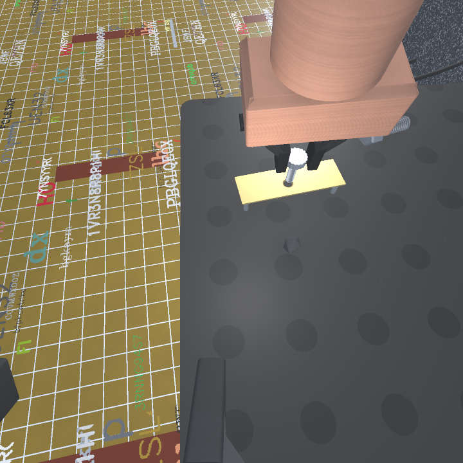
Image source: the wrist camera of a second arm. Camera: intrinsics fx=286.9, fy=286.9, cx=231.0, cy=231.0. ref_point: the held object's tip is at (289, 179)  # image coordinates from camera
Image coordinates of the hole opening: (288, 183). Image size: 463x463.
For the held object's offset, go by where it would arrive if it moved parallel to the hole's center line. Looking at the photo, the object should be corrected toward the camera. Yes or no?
Yes
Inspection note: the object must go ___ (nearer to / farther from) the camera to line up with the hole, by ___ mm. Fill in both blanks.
Nearer to, 1.9 mm
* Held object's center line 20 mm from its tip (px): (293, 166)
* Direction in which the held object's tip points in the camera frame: [-0.01, 0.43, 0.90]
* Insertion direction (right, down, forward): [0.01, 0.47, 0.88]
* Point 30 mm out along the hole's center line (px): (293, 162)
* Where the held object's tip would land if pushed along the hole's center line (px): (288, 181)
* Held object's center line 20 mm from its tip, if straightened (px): (293, 165)
